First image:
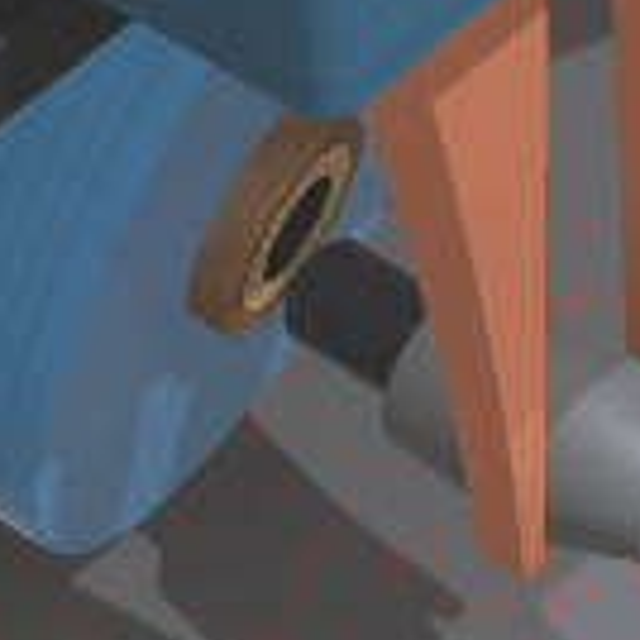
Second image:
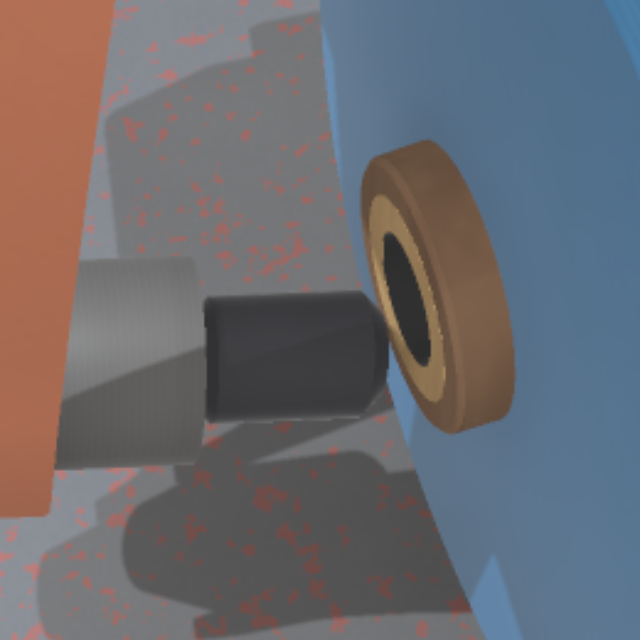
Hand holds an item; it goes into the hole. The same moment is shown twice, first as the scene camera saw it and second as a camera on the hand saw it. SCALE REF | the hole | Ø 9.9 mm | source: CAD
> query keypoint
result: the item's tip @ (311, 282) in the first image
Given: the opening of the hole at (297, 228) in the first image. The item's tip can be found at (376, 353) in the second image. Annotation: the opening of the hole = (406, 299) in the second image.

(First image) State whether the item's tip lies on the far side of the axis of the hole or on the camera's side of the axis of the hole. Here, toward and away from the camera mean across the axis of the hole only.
far side
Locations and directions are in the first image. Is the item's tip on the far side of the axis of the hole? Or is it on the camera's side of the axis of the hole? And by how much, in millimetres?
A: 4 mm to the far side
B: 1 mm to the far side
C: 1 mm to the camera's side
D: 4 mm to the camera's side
A
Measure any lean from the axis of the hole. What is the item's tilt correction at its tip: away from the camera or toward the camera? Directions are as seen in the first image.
The tip needs 16° toward the camera.
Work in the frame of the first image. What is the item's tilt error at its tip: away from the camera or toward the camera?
The tip is off by 16° away from the camera.
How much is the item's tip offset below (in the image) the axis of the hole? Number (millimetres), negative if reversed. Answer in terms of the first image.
+3
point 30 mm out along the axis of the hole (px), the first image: (636, 423)
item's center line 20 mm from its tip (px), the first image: (510, 402)
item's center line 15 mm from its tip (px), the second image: (176, 361)
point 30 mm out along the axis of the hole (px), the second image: (6, 429)
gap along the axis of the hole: 2 mm
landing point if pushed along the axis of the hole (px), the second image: (404, 344)
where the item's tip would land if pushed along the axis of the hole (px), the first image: (288, 268)
